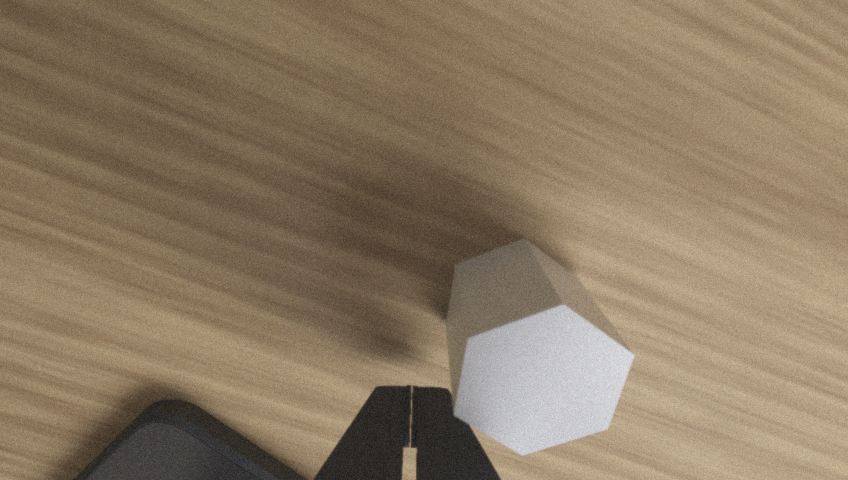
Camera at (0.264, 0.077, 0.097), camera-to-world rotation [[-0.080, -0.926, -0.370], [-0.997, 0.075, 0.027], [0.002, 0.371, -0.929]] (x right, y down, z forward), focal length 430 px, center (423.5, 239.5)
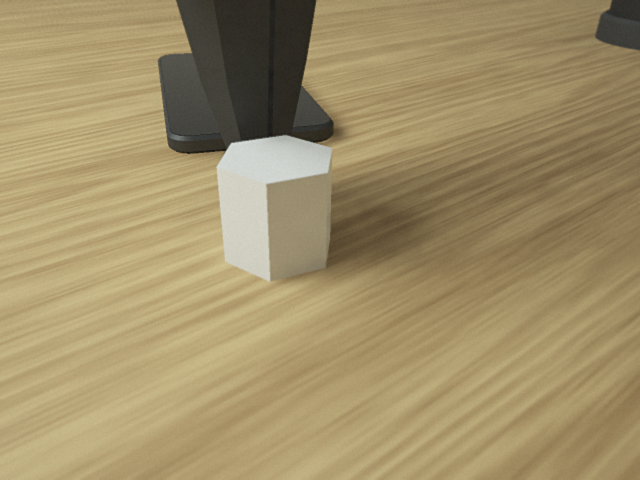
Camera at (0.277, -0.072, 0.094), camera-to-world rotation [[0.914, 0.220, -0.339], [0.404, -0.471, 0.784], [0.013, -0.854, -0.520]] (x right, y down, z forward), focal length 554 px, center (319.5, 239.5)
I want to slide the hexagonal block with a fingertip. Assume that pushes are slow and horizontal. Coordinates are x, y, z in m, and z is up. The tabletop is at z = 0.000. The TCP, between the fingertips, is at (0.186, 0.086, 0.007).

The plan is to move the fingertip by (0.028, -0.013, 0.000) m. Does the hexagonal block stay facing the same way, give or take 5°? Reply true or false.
false

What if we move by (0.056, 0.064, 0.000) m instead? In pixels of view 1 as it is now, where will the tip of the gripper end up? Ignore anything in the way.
(93, 205)
